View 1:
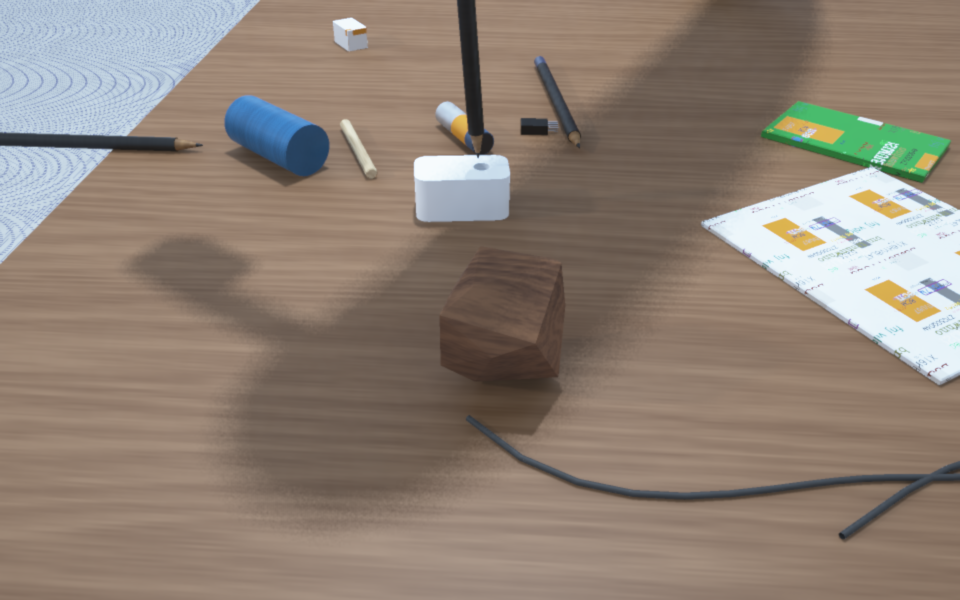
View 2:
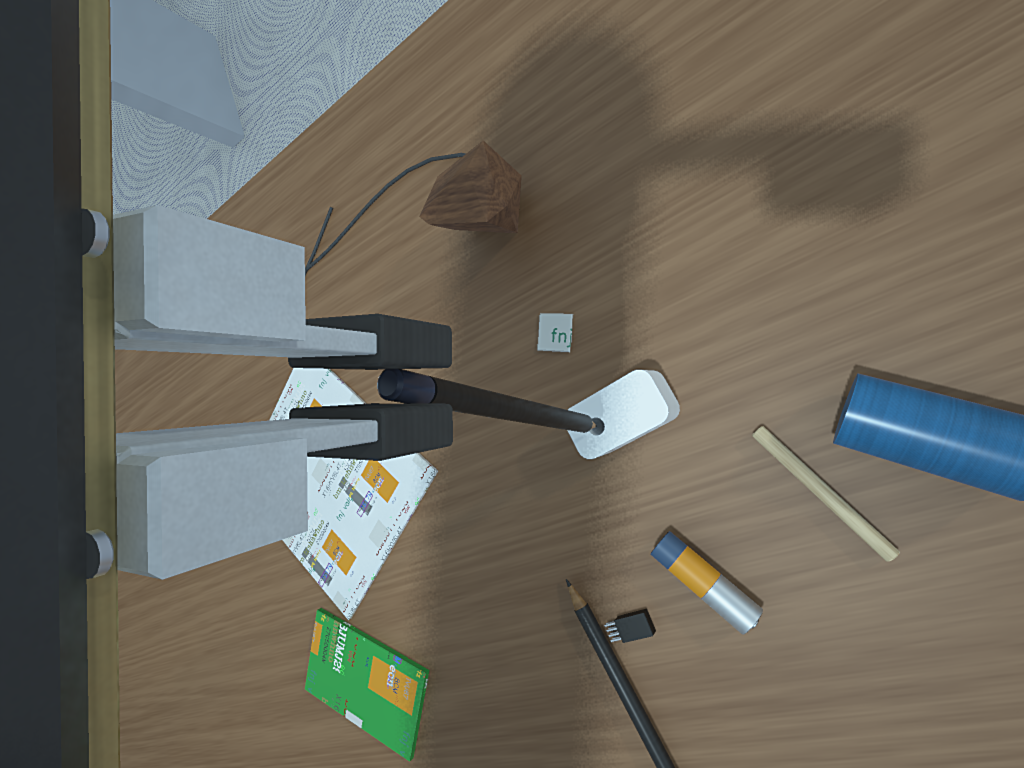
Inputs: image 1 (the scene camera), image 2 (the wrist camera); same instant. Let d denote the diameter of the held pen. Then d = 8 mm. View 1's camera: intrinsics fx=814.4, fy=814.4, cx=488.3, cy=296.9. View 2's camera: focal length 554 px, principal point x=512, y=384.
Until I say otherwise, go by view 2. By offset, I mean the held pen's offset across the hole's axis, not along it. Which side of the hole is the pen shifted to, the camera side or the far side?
The camera side, 1.7 mm.
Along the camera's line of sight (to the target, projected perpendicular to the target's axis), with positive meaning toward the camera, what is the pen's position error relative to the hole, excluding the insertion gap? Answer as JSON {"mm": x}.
{"mm": 1.7}
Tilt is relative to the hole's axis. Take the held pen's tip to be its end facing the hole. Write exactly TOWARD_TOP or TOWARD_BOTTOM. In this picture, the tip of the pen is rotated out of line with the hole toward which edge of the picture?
TOWARD_BOTTOM
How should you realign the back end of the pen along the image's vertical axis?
Tilt it down
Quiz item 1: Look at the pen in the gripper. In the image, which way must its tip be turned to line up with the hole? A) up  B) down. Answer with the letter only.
A
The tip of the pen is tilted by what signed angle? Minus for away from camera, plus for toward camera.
-2°
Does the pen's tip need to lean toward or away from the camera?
It needs to lean toward the camera.
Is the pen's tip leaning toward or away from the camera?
It's leaning away from the camera.
